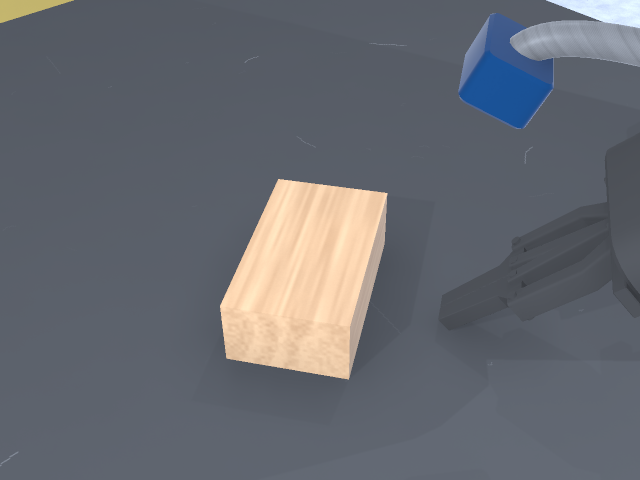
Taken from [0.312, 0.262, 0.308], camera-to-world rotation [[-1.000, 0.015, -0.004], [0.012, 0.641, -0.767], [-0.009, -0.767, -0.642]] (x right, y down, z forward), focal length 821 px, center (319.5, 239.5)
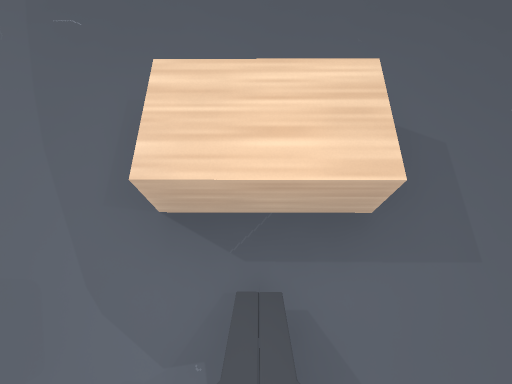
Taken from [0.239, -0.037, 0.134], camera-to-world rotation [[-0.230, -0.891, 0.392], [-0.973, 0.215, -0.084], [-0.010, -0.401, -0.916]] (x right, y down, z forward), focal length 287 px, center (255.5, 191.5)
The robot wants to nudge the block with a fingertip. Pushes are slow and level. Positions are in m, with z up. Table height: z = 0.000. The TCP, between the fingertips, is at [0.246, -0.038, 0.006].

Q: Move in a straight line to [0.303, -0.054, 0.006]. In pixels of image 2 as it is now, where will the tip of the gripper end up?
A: [262, 173]

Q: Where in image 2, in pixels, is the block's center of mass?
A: [265, 138]

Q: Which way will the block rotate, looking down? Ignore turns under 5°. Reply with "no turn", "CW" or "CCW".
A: no turn
